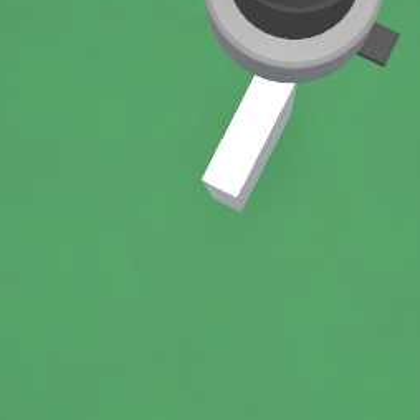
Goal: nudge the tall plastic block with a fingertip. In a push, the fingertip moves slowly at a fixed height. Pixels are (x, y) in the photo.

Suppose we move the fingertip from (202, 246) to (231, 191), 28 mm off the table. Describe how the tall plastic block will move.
It slides along with almost no turn.
